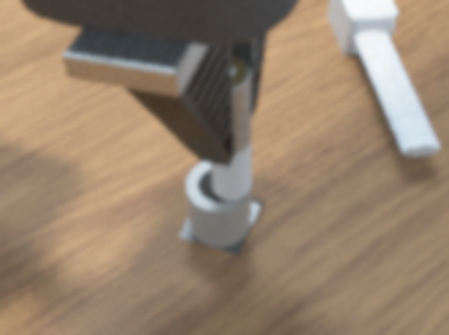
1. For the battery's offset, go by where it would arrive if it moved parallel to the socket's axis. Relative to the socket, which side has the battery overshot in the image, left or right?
Right
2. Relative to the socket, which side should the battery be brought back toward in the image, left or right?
Left
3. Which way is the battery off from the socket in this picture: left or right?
right
